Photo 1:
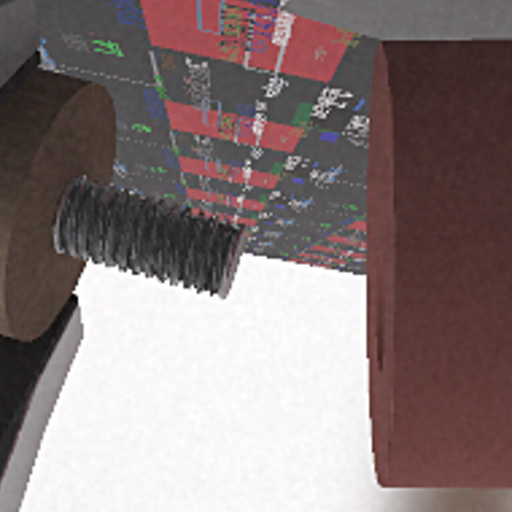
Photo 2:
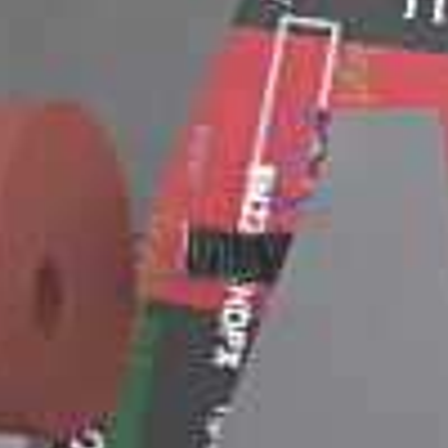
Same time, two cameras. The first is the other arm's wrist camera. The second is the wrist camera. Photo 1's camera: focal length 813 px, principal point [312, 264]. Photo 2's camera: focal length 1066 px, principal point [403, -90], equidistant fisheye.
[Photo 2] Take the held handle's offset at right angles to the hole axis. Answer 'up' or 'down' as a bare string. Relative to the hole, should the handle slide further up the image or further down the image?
down
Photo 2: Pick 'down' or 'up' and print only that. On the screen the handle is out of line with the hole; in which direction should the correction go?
down
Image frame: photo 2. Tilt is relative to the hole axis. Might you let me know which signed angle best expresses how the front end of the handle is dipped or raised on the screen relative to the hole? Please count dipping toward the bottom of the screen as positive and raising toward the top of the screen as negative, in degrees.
-5.3°
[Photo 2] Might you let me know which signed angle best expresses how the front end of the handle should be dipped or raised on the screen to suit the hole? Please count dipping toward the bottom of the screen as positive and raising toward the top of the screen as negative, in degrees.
+5.3°
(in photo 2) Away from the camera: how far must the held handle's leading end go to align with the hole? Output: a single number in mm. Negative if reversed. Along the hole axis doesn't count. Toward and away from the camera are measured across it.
-7.7
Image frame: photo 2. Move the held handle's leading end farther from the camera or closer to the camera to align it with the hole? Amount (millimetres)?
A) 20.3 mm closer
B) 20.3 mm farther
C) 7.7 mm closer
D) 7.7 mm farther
C
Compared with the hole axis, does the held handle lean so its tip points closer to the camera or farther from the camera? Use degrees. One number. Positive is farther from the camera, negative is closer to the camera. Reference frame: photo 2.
-15.4
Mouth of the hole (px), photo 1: [379, 311]
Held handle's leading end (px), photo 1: [236, 262]
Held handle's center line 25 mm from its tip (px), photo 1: [35, 204]
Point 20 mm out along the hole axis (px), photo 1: [194, 310]
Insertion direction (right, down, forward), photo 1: [1.00, 0.00, -0.02]
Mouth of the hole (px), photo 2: [54, 300]
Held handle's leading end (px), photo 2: [182, 251]
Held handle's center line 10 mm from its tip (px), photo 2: [253, 257]
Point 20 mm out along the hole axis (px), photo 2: [189, 303]
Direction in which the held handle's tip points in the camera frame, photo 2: [-0.99, -0.09, -0.11]
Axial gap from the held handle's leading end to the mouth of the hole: 16.5 mm
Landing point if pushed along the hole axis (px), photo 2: [76, 250]
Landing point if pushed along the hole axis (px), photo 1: [374, 262]
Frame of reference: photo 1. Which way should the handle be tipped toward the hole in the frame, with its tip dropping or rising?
rising
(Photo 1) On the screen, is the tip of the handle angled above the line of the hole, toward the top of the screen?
No
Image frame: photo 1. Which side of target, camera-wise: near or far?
Far.
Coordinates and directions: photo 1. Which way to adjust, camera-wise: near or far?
Near.
